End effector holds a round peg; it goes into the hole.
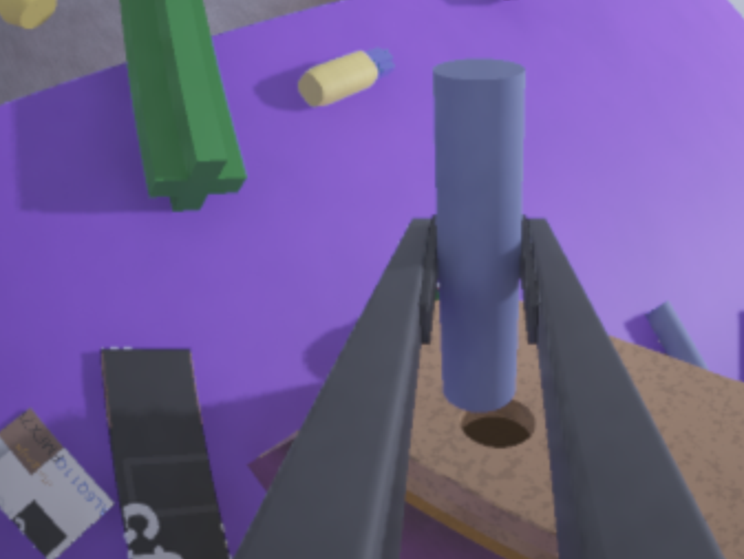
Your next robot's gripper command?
Swing the round peg's rear end 3° to the right, pivoting on its tip. Shift the round peg 4 mm to the right and 3 mm further from the camera. Then slide it straight in.
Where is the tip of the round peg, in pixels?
(479, 387)
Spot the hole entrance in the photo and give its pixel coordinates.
(497, 421)
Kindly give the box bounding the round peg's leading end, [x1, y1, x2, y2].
[442, 365, 515, 412]
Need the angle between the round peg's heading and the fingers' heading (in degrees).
90°
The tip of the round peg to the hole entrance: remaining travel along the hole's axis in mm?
11 mm
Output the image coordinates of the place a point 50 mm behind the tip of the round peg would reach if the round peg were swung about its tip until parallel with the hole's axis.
(497, 137)
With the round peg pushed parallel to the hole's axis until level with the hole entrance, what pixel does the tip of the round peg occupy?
(475, 428)
